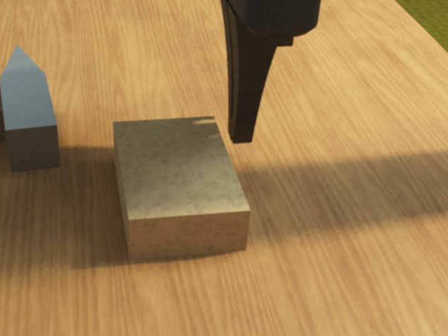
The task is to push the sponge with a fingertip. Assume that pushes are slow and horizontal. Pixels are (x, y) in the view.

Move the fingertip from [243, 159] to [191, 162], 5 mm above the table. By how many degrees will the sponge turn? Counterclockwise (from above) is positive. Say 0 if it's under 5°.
16
